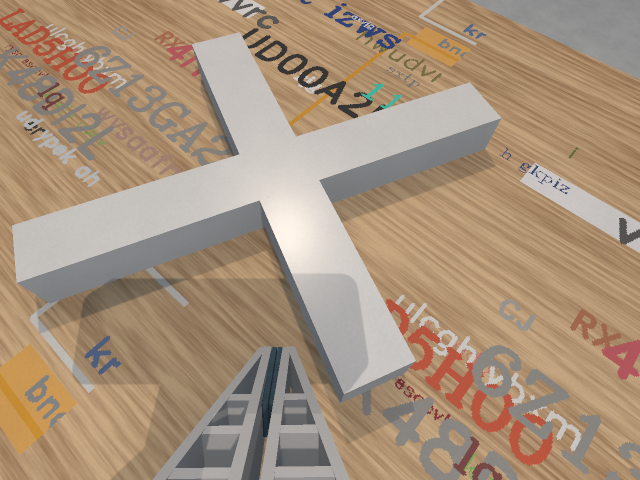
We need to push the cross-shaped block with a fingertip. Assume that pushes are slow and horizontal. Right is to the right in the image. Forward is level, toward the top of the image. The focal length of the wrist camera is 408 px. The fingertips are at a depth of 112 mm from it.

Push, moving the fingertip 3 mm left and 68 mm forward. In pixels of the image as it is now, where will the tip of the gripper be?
(278, 166)

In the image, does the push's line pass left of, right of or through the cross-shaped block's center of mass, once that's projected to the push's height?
Through it

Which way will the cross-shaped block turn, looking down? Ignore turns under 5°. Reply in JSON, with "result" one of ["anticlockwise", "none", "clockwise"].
{"result": "none"}
